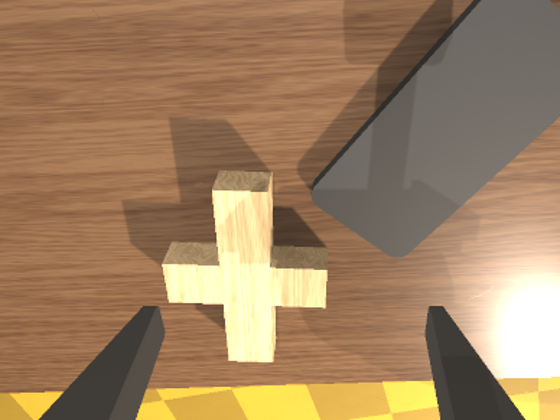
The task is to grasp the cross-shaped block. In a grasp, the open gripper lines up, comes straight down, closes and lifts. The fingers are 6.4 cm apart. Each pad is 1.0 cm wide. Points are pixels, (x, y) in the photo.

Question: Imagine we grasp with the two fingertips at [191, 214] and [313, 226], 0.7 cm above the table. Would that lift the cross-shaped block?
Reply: Yes.
